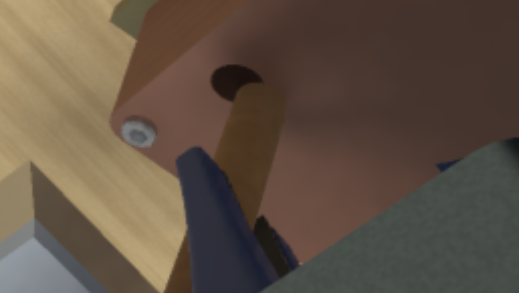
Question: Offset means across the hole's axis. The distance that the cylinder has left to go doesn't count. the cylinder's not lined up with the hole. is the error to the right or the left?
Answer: to the right
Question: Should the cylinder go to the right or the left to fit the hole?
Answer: It should go to the left.
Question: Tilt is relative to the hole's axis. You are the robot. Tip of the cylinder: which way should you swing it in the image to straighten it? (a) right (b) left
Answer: b
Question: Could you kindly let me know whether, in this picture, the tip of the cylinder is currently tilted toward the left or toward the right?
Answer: The tip is tilted toward the right.
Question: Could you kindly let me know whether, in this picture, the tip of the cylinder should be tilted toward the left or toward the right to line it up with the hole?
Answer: The tip should be tilted toward the left.
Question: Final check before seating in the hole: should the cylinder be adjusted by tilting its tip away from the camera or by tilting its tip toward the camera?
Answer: It should be adjusted by tilting its tip 5° toward the camera.
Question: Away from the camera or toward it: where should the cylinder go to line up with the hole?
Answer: Toward it
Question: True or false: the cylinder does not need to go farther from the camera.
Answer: True
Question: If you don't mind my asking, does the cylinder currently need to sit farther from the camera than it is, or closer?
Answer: closer
